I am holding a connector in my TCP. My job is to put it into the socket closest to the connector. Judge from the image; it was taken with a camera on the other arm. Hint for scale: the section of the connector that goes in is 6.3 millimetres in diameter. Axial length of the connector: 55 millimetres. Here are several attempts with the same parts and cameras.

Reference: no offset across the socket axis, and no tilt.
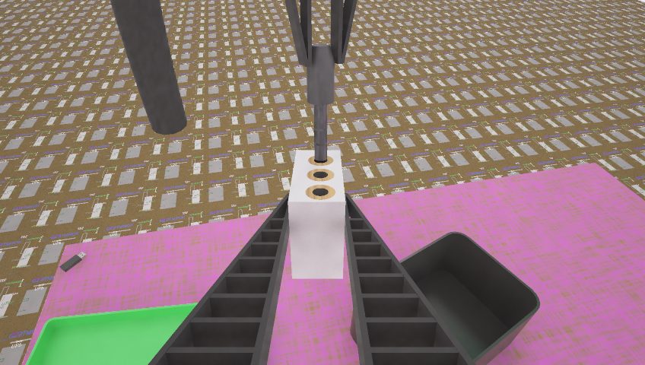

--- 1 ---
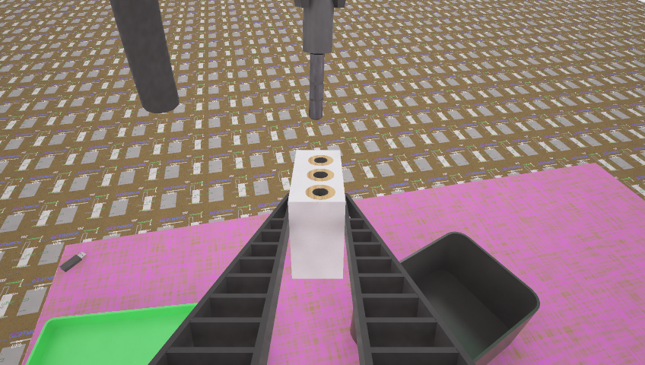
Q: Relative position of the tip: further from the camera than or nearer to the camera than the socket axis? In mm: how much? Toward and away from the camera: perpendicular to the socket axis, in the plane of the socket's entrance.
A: Nearer, 2.3 mm
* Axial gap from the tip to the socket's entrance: 22.7 mm
